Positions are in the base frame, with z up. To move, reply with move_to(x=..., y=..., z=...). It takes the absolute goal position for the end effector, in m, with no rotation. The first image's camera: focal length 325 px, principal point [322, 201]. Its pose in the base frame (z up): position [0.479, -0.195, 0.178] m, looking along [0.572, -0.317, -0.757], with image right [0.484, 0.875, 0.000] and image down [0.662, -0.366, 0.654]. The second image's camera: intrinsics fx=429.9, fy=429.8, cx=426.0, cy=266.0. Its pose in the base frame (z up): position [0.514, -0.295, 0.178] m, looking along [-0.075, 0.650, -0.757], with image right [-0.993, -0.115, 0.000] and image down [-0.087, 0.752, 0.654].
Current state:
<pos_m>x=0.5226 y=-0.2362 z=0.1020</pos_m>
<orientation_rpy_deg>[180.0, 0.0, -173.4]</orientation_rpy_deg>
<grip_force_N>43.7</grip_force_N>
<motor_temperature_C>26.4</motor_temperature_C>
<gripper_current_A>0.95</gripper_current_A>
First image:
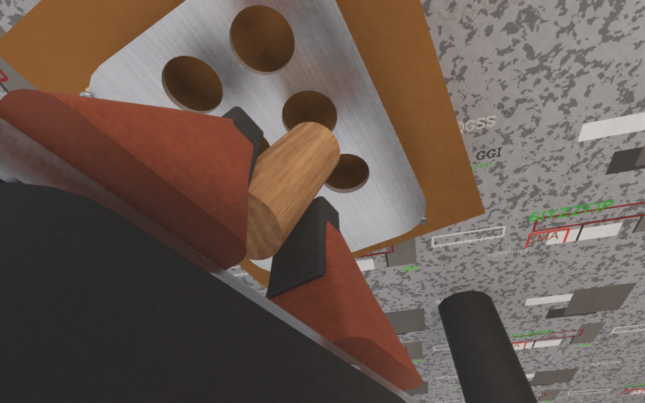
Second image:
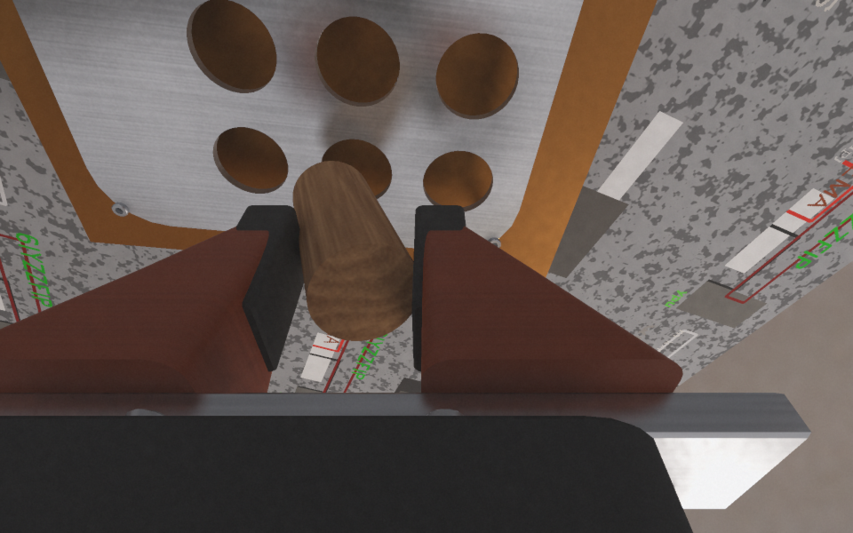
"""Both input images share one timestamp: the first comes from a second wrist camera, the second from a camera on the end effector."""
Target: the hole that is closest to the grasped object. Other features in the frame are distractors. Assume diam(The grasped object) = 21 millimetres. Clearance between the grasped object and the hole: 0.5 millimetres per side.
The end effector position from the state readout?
x=0.5226 y=-0.2362 z=0.1020

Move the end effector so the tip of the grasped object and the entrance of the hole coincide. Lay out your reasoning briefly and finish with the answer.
Now at x=0.5226 y=-0.2362 z=0.1020
Move by x=-0.0046 y=0.0008 z=-0.0168
x: 0.5226 - 0.0046 = 0.5180
y: -0.2362 + 0.0008 = -0.2354
z: 0.1020 - 0.0168 = 0.0852
Answer: move_to(x=0.5180, y=-0.2354, z=0.0852)
